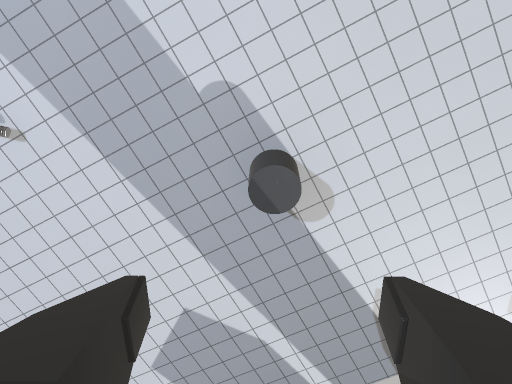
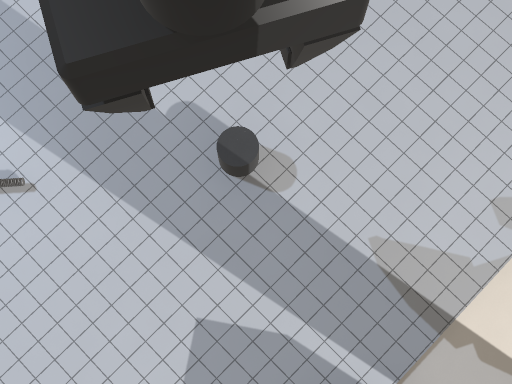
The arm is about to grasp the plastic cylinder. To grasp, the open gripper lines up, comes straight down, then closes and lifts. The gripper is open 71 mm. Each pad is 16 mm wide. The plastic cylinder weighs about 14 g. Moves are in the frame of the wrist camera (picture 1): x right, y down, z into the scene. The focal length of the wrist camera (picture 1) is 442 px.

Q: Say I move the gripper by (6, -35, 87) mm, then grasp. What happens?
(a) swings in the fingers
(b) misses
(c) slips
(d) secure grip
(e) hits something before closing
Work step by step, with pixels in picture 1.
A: Open fingertips: (201, 185) and (342, 185)
Their height above the table: 31 mm
Way in: clear.
Between the pads: nothing. They close 6 mm short of it.
Answer: b
